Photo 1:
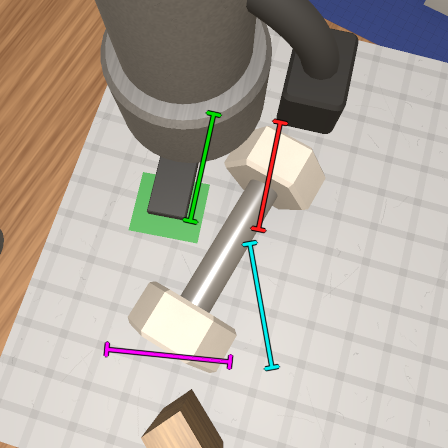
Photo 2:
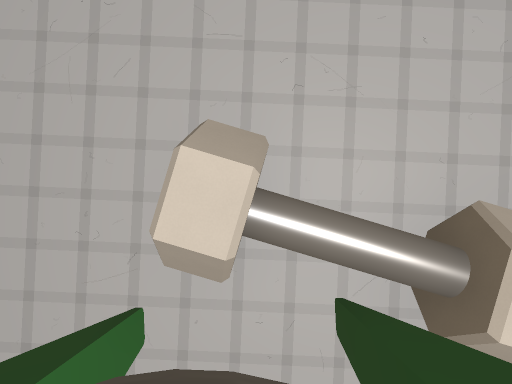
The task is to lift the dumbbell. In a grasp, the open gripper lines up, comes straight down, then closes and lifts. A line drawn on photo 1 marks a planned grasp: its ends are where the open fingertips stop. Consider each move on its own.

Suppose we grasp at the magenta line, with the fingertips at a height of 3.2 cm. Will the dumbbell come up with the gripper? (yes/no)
no

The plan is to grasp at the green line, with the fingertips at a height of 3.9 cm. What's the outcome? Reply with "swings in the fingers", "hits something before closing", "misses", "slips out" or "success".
misses

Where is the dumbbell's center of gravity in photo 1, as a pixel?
[230, 245]
